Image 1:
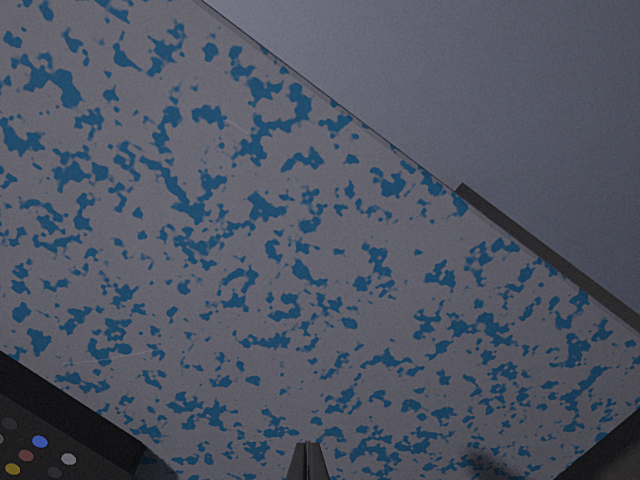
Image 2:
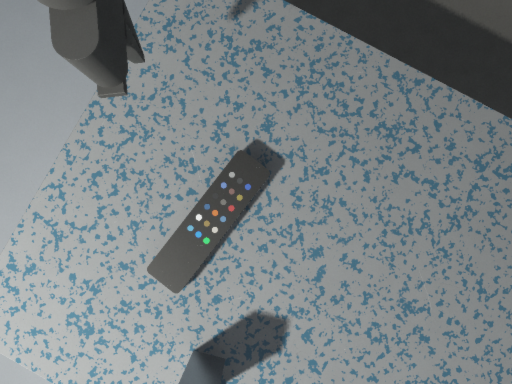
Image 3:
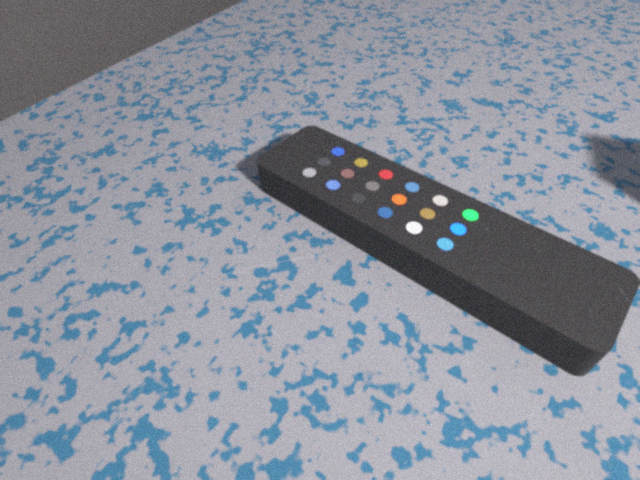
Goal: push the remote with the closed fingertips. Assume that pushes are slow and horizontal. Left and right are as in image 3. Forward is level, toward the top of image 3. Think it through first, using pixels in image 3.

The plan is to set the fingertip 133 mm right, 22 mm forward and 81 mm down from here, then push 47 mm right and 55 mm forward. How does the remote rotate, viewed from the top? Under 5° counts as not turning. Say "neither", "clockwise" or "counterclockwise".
Center of mass: (417, 224)
Path: (357, 276) to (437, 194)
Looking along the push, its line passes 5 mm left of the center of mass.
Pushing on the left turns it clockwise.
Answer: clockwise
